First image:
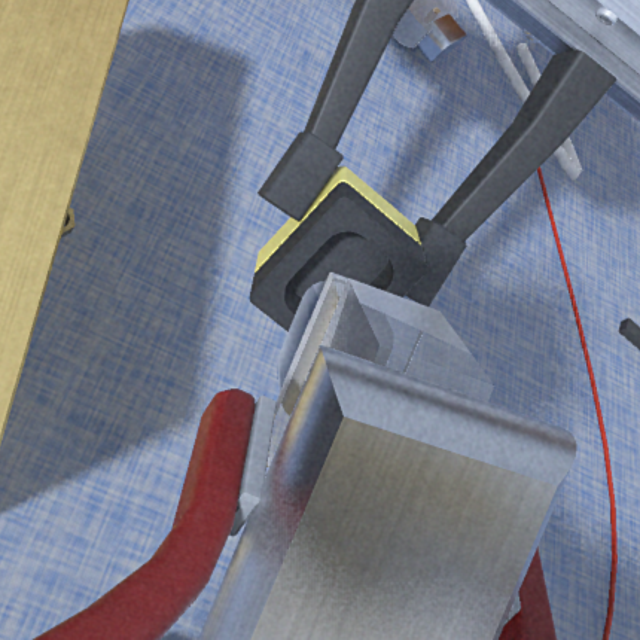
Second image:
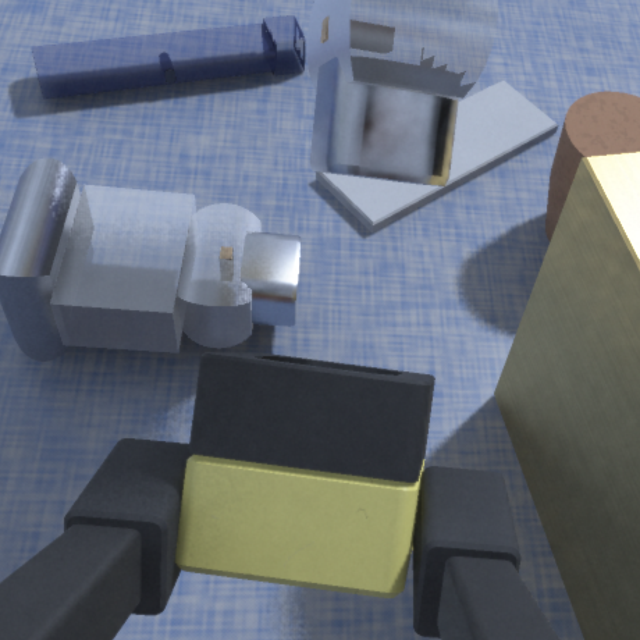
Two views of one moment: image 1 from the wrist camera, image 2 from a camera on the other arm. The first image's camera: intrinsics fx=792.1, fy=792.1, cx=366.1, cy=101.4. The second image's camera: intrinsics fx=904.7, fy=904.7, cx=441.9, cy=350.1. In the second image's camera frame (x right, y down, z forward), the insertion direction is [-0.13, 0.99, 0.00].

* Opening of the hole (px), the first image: (338, 284)
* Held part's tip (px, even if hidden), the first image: (328, 337)
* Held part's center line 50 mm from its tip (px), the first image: (376, 494)
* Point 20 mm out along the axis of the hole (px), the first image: (340, 330)
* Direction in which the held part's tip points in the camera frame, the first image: [-0.17, -0.09, 0.98]
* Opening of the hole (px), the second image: (332, 365)
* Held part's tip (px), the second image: (375, 178)
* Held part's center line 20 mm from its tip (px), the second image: (393, 14)
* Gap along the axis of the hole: 24.2 mm
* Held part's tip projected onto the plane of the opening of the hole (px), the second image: (351, 367)
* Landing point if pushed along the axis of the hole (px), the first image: (327, 281)
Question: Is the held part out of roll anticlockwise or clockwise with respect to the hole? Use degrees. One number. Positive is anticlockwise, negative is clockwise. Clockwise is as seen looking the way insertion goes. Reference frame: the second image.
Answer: 19
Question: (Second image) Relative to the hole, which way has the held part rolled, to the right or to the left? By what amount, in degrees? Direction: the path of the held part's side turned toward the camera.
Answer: Right, 19°
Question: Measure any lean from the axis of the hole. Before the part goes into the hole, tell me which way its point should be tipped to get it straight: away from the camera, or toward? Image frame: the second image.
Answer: Toward
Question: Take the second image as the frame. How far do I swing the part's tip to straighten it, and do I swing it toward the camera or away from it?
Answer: 10°, toward the camera
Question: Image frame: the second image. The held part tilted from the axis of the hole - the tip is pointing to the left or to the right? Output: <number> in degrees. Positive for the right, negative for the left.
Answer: 1
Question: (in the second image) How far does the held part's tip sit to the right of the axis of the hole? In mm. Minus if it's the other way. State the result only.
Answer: 2.3
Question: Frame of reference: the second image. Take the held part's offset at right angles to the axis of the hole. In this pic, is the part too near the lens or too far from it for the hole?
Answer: Too far
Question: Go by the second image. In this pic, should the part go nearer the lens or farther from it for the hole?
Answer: Nearer
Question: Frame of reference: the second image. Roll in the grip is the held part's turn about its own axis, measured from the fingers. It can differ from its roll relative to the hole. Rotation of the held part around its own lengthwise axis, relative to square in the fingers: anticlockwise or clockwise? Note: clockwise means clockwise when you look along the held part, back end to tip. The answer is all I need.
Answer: Anticlockwise
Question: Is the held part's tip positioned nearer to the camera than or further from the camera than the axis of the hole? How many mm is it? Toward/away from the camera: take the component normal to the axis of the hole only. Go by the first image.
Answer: Nearer, 0.8 mm
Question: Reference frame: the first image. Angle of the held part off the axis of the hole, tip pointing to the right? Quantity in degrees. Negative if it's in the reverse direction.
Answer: -7
